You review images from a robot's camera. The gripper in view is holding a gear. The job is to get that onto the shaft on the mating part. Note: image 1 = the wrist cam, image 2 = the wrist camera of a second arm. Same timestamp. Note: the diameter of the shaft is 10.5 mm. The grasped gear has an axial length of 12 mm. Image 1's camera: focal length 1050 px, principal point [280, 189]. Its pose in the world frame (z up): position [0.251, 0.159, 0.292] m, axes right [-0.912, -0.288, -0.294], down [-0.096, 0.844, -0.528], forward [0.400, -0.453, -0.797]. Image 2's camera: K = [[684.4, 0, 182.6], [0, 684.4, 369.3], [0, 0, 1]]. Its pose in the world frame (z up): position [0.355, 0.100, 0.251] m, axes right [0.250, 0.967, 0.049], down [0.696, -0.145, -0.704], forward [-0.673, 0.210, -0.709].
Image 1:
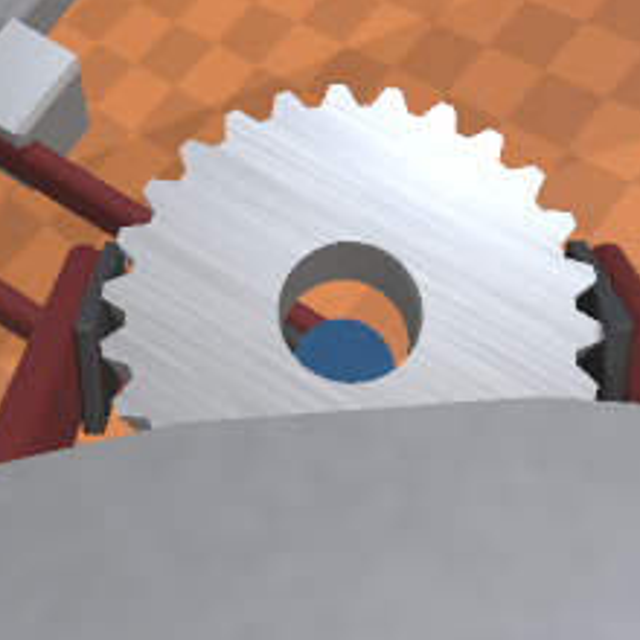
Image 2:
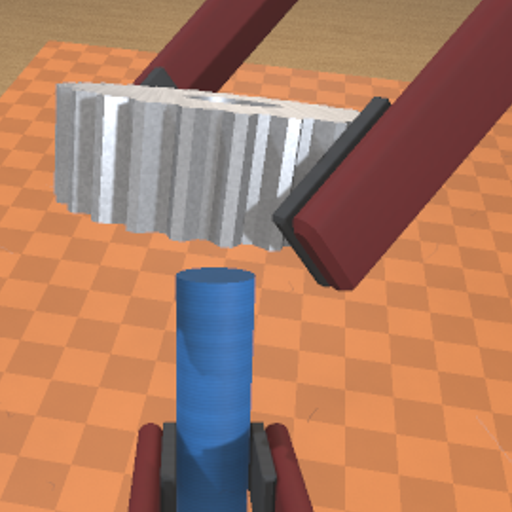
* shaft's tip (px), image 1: [344, 368]
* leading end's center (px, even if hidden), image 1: [344, 342]
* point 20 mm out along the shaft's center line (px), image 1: [384, 316]
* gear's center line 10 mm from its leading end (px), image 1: [349, 317]
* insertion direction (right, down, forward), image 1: [-0.11, 0.38, 0.92]
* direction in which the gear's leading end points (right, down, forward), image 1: [0.02, 0.34, 0.94]
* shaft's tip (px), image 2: [215, 274]
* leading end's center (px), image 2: [220, 206]
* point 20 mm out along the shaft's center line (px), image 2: [218, 113]
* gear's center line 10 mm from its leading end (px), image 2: [230, 122]
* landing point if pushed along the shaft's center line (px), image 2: [219, 277]
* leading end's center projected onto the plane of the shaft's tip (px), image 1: [329, 363]
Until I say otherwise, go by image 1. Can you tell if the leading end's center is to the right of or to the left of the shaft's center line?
left
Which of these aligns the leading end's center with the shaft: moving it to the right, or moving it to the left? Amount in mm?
right, 2 mm
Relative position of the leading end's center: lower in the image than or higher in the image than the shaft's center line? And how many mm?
0 mm
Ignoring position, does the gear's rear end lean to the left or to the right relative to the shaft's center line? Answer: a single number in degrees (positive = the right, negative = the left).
-7
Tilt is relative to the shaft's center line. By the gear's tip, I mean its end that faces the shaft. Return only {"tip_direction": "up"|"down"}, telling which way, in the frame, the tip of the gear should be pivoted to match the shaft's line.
{"tip_direction": "down"}
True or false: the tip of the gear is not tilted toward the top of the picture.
False
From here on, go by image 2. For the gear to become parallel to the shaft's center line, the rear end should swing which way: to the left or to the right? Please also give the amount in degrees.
left, 6 degrees
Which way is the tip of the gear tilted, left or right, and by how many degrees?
Left, 6 degrees
